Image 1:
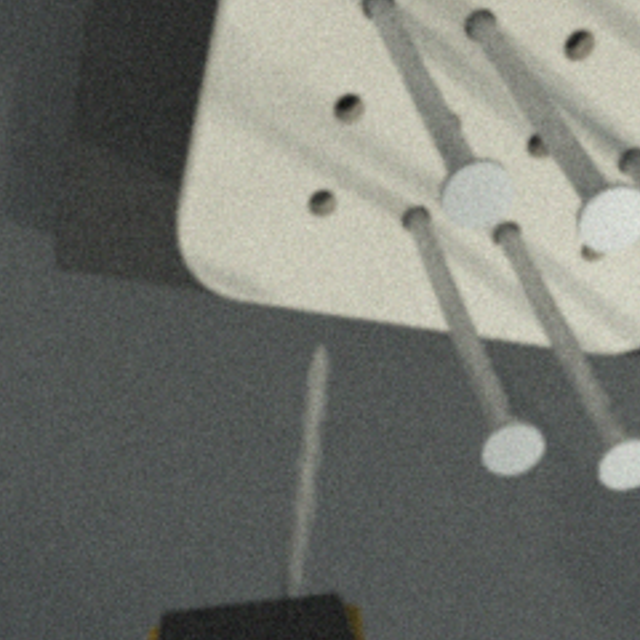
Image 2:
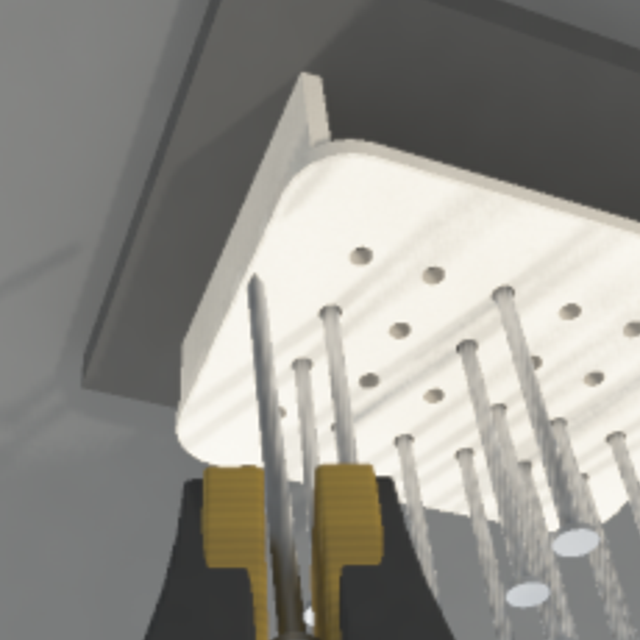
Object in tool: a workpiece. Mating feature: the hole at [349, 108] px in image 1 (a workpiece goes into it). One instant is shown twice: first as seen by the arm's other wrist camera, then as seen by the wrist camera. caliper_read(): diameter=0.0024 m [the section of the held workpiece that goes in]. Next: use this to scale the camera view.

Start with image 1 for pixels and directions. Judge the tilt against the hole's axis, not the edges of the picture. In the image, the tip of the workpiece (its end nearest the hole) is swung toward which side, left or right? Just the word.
right

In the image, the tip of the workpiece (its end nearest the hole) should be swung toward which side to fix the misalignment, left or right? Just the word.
left

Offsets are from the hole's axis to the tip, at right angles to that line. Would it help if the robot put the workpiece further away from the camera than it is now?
No

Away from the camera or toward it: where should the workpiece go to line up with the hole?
Toward it

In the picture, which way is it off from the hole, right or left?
left
